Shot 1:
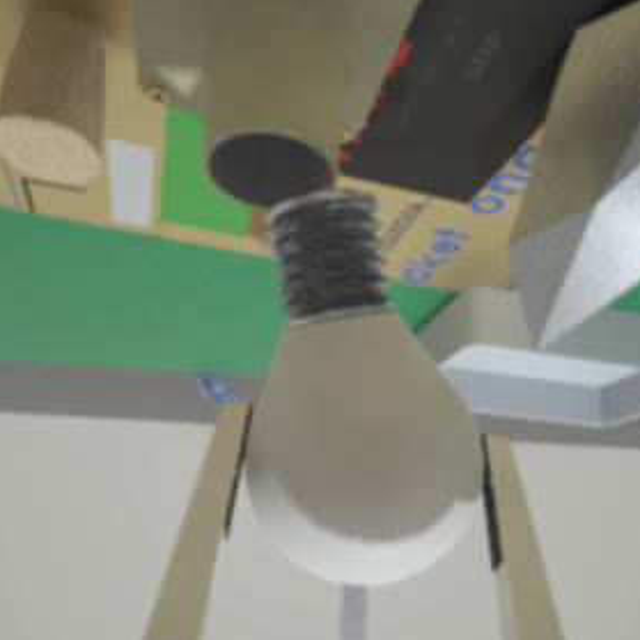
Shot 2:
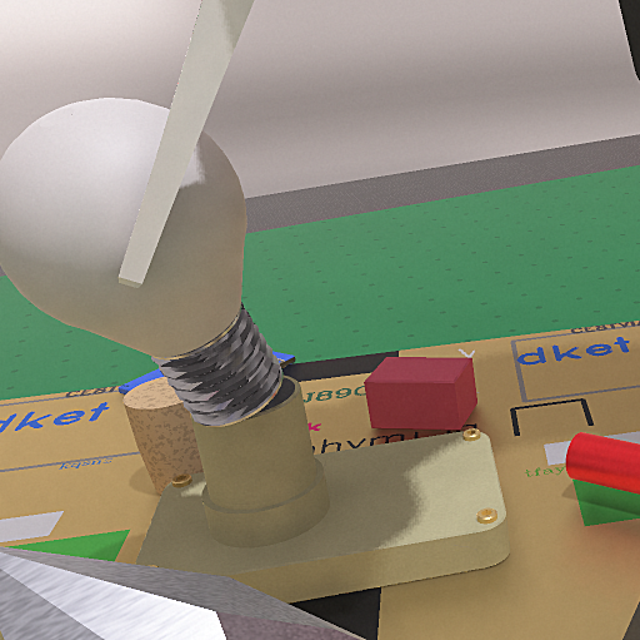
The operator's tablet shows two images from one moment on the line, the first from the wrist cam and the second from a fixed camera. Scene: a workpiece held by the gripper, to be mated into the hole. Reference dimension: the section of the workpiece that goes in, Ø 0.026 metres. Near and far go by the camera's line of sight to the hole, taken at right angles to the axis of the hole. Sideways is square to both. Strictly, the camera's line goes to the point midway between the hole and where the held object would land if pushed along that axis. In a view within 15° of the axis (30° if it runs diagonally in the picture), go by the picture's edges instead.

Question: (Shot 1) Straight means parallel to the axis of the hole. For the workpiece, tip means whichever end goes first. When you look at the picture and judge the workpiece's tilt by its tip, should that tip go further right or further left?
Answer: The tip should go further right.
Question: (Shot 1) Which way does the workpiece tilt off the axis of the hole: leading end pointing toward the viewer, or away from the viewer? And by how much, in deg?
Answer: Toward, 16°
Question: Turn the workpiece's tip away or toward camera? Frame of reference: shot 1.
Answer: away
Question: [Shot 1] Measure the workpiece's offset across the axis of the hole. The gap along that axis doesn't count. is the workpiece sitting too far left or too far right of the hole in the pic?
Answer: too far right
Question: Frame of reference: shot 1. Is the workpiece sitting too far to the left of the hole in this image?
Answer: No
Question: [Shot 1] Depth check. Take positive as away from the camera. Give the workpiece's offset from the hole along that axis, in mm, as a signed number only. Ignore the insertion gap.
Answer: +0.9
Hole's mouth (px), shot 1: (270, 174)
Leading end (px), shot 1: (321, 206)
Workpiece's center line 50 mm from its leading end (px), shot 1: (356, 429)
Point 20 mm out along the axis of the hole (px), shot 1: (263, 257)
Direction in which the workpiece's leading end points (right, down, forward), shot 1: [-0.16, -0.98, -0.09]
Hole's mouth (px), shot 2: (245, 395)
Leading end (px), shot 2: (239, 393)
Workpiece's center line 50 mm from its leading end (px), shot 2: (141, 244)
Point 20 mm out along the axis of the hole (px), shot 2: (231, 328)
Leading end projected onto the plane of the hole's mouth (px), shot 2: (243, 413)
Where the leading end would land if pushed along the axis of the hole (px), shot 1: (322, 182)
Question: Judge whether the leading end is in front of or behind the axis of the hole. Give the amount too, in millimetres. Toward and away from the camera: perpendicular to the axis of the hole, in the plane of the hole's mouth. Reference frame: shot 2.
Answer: In front, 11.6 mm
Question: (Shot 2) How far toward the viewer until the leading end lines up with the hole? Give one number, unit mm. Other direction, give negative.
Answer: -11.6
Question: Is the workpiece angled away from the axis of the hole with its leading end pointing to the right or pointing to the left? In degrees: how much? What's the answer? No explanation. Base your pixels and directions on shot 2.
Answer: Right, 17°
